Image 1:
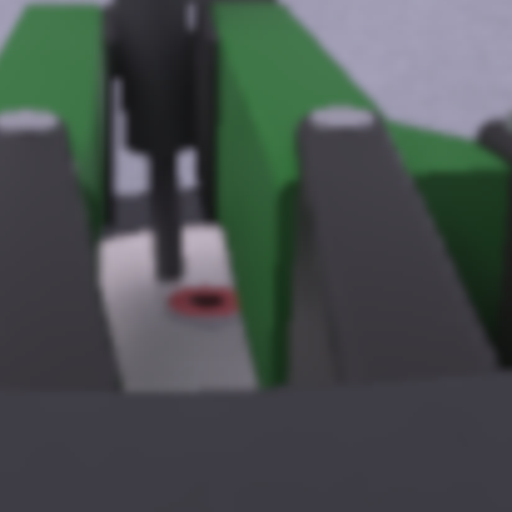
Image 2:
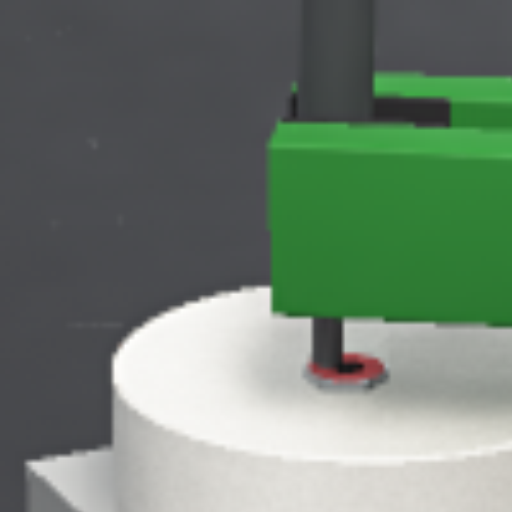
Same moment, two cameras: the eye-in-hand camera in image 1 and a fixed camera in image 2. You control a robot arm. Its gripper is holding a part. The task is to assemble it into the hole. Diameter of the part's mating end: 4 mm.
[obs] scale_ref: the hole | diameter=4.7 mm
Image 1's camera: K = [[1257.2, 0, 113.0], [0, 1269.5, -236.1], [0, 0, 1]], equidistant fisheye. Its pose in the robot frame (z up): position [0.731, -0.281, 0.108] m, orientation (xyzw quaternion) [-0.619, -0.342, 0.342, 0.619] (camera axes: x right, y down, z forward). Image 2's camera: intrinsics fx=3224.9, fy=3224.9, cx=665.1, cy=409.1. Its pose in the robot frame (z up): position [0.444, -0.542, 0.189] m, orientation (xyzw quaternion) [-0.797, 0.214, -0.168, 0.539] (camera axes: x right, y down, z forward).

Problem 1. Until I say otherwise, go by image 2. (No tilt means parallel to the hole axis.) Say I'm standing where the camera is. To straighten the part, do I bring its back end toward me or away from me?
Away

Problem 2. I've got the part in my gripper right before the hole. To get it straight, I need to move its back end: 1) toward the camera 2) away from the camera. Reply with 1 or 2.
2

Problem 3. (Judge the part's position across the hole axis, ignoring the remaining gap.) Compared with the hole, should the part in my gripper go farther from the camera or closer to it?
It should go farther from the camera.

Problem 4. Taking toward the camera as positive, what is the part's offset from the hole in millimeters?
4.1 mm

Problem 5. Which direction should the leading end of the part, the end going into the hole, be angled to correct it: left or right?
right

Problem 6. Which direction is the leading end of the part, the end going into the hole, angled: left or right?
left
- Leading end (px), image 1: (170, 279)
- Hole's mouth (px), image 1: (206, 300)
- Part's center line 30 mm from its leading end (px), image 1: (154, 47)
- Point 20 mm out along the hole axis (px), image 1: (209, 146)
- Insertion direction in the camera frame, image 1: [0.00, 1.00, 0.00]
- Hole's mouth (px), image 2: (346, 367)
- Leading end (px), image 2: (326, 363)
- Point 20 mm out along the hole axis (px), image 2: (346, 218)
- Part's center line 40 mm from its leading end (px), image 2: (336, 63)
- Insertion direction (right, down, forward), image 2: [-0.04, 0.93, 0.36]
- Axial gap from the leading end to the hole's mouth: 2.0 mm
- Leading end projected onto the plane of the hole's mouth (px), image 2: (326, 378)
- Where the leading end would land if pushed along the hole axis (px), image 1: (170, 294)
